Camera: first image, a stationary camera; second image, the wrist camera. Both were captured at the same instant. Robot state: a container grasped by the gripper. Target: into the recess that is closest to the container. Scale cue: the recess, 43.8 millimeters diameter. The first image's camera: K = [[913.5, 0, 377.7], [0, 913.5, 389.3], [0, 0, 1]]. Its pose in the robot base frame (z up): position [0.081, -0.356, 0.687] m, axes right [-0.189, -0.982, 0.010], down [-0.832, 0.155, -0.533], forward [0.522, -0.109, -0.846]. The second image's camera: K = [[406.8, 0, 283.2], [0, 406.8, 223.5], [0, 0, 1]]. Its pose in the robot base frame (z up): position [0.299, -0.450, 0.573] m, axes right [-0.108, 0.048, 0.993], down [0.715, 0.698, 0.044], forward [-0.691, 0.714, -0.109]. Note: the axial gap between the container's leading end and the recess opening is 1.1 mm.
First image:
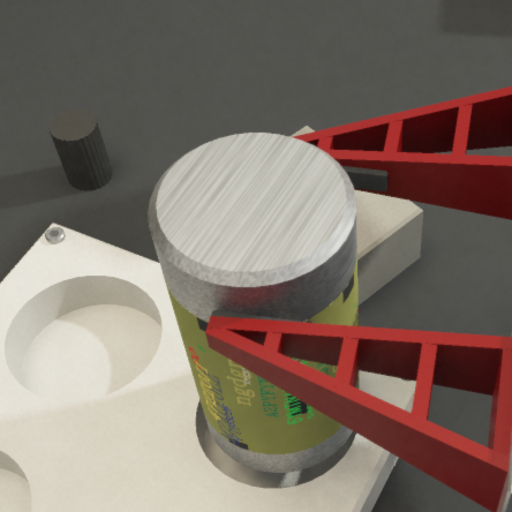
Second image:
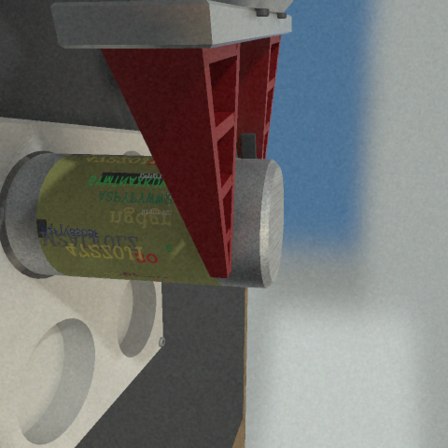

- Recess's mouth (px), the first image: x=277, y=414
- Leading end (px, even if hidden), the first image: x=283, y=408
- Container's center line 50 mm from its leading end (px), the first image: x=265, y=291
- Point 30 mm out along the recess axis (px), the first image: x=267, y=350
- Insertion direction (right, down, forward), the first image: [-0.01, 0.53, 0.85]
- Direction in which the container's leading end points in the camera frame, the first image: [-0.01, 0.53, 0.85]
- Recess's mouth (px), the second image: x=48, y=215
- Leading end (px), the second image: x=47, y=213
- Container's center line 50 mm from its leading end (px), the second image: x=189, y=220
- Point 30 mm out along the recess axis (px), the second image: x=130, y=218
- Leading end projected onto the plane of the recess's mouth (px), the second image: x=44, y=213
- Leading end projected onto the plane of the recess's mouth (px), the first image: x=283, y=410
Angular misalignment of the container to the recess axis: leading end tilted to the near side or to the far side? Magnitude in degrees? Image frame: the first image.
0°
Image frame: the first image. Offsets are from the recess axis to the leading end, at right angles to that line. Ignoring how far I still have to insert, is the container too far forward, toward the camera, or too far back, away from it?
It's too far back.
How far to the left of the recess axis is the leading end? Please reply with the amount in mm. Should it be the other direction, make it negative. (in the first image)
-2
